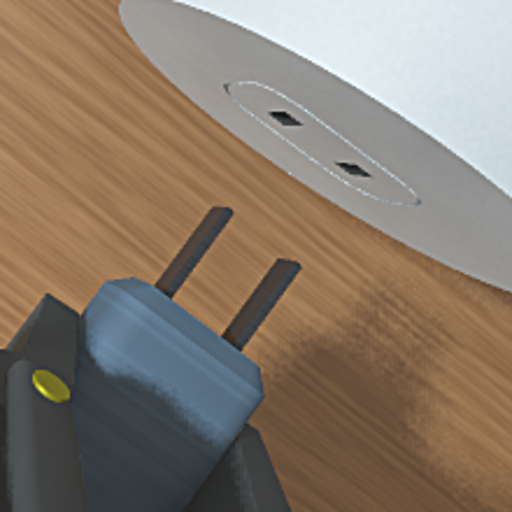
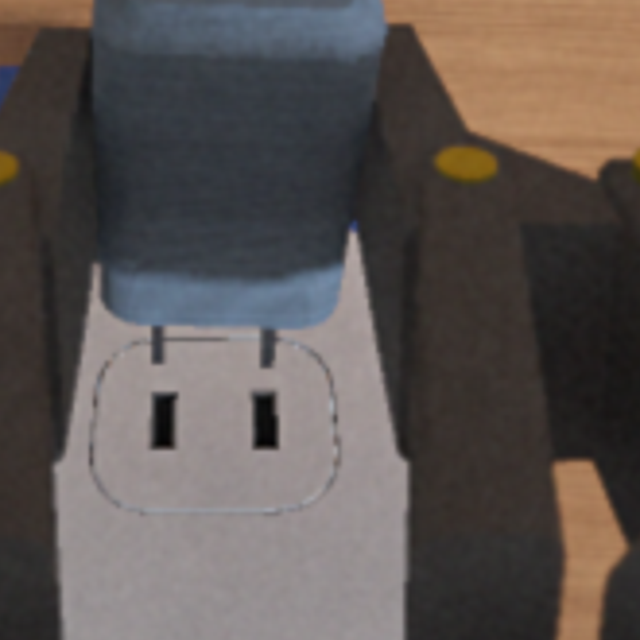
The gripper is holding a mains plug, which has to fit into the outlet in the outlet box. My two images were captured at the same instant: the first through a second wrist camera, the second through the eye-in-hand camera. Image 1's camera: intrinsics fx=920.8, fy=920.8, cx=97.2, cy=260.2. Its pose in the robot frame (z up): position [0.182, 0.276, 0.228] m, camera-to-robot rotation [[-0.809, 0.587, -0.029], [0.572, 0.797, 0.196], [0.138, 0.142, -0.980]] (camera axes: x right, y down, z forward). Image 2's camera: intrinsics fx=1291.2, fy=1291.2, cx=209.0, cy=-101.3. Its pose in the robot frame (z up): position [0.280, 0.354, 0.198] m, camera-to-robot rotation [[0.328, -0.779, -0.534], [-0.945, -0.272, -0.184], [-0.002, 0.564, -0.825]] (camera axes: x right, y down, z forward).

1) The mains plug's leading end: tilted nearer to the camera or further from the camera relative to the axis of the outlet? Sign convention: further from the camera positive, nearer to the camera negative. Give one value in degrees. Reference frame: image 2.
+5
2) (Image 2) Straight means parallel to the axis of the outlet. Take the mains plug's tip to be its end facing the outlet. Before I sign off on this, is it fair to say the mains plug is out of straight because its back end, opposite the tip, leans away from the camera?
No
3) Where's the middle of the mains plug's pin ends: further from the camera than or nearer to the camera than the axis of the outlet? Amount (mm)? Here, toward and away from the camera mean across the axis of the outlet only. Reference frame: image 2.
nearer, 0.4 mm
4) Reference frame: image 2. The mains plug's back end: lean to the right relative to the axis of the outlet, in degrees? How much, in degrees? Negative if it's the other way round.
+3
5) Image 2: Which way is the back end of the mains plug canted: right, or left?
It's canted right.
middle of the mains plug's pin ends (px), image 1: (258, 234)
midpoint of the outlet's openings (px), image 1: (319, 144)
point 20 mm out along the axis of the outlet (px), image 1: (239, 260)
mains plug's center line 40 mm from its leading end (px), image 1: (91, 462)
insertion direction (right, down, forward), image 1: [0.56, -0.83, -0.04]
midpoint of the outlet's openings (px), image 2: (214, 419)
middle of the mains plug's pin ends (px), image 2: (212, 343)
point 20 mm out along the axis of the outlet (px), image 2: (211, 316)
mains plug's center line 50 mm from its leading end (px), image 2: (233, 43)
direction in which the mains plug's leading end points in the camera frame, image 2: [-0.04, 0.78, 0.63]
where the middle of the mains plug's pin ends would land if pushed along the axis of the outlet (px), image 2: (214, 422)
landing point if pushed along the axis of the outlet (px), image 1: (320, 144)
